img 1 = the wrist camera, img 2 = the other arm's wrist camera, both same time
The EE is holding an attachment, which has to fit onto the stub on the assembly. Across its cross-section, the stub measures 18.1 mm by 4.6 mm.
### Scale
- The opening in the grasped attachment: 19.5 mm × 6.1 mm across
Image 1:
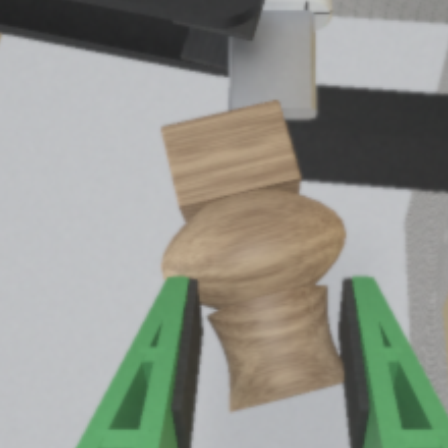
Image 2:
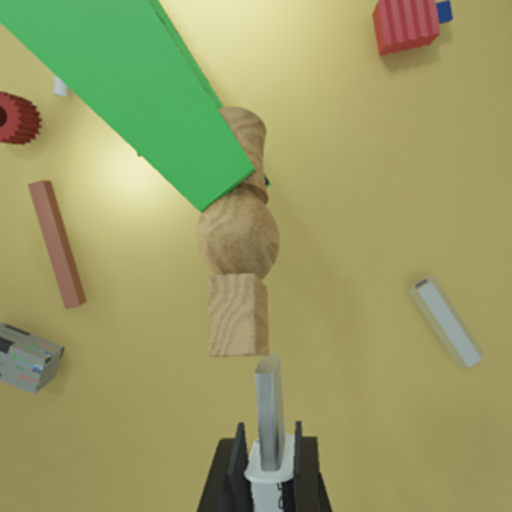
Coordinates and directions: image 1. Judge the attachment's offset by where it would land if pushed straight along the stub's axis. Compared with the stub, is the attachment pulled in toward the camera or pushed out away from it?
Pulled in
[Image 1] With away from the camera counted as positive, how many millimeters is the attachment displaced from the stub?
-4.1 mm
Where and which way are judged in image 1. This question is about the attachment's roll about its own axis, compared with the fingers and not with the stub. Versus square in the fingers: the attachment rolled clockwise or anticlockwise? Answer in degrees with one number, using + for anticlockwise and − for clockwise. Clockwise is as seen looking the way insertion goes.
0
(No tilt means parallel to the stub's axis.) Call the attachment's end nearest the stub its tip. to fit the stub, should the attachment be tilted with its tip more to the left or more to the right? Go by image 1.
right
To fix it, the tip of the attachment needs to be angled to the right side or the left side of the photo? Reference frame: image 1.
It needs to be angled to the right side.
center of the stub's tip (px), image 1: (272, 113)
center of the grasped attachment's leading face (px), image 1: (221, 123)
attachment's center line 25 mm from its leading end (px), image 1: (252, 242)
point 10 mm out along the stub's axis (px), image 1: (272, 159)
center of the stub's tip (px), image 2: (268, 362)
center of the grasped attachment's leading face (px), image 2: (241, 356)
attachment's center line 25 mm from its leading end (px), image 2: (239, 246)
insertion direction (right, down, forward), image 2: [0.06, 1.00, 0.05]
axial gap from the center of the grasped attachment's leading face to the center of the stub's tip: 4.4 mm
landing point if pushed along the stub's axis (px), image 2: (243, 375)
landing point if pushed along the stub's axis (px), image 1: (221, 103)
